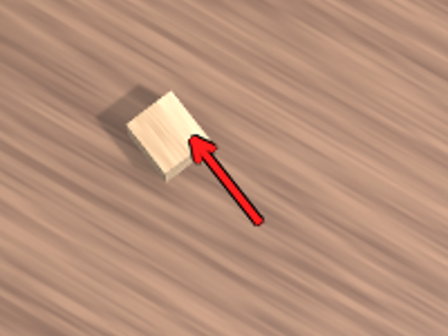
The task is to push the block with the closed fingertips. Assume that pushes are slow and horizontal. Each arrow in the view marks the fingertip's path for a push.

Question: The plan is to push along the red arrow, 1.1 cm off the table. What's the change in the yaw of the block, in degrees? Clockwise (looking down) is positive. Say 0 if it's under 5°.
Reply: -22
